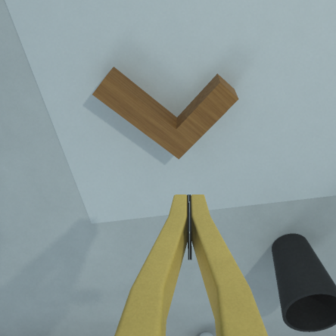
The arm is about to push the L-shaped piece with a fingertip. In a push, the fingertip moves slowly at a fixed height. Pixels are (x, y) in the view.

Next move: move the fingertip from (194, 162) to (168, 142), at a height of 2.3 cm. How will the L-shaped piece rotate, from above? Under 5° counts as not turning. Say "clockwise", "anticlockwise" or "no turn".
clockwise
